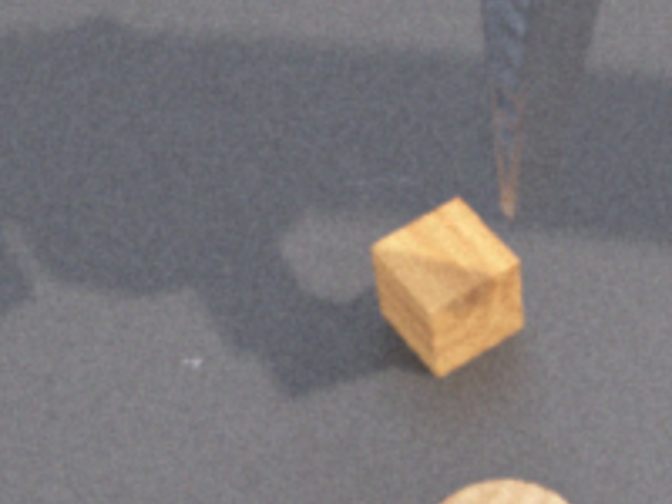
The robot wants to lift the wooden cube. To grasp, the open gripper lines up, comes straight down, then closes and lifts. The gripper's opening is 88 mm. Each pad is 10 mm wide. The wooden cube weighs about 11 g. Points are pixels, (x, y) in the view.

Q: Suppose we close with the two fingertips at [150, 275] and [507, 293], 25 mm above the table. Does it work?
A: No.
